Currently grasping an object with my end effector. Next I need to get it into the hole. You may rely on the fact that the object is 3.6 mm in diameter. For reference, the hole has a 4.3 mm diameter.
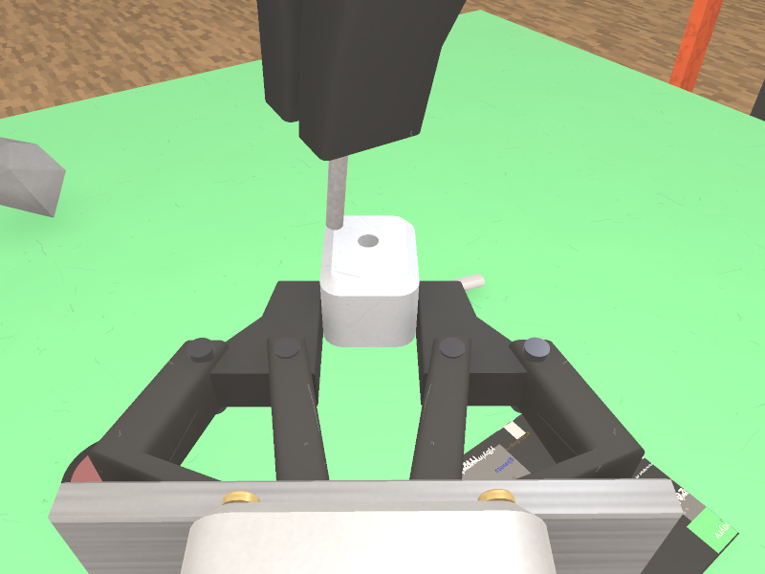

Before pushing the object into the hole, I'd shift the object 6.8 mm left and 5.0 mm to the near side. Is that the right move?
No. That move goes the wrong way. Tilt the object's rear end 4.7 degrees left and 5.2 degrees to the far side, pivoting on its leading end. Move the object 6.8 mm right and 5.0 mm to the near side. Then slide it straight in.

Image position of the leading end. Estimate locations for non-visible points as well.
(334, 225)

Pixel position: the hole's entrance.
(368, 240)

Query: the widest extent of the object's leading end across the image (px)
18

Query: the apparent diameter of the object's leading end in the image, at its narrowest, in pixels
11

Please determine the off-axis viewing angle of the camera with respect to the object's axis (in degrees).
49.1

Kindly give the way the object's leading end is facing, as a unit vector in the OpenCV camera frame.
[-0.10, 0.69, 0.71]

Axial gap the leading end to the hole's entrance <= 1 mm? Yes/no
Yes

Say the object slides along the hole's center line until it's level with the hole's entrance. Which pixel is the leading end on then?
(334, 226)

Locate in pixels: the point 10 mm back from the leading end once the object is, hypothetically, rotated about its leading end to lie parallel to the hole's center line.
(332, 183)
